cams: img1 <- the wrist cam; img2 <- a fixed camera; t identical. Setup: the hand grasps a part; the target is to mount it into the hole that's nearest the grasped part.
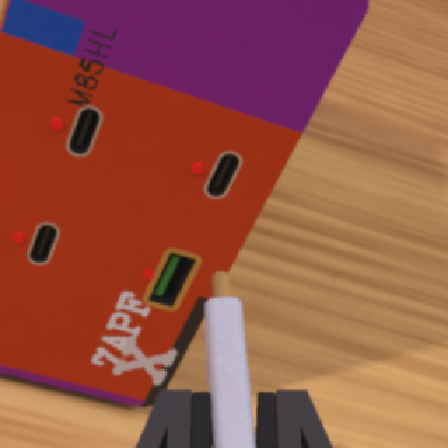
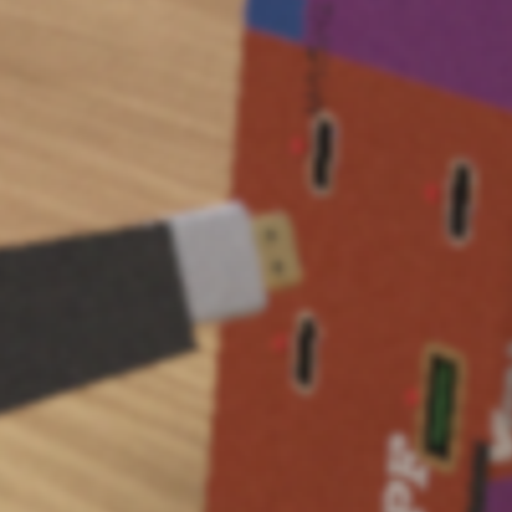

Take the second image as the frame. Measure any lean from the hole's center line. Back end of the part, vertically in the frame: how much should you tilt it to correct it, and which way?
3°, up

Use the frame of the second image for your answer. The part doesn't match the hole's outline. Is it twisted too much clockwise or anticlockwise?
anticlockwise

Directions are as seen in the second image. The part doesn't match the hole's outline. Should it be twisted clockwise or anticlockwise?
clockwise

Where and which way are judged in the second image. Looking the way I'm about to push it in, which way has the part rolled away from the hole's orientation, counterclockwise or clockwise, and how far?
Counterclockwise, 22°.

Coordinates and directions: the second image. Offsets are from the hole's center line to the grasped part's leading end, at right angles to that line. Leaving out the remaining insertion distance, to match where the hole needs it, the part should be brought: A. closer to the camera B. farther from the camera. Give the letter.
A

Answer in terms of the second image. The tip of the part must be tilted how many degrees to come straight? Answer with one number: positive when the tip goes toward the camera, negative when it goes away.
+3°

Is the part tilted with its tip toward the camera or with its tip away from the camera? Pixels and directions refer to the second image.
It's tilted 3° with its tip away from the camera.

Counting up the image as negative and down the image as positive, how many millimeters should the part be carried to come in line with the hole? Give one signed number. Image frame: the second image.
-3 mm

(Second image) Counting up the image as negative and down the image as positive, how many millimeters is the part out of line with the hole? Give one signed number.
+3 mm
